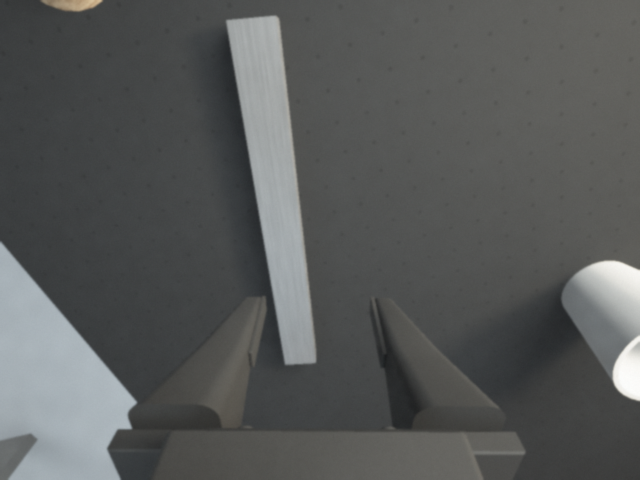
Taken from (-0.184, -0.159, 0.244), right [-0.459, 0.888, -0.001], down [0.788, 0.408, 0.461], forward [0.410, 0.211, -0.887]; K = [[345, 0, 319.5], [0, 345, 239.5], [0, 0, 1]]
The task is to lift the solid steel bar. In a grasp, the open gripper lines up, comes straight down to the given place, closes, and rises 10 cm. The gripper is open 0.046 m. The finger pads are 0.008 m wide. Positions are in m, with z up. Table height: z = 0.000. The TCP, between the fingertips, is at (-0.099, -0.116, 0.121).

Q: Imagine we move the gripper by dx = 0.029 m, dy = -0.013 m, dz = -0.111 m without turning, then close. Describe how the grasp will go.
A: It's held firmly, and lifts cleanly.
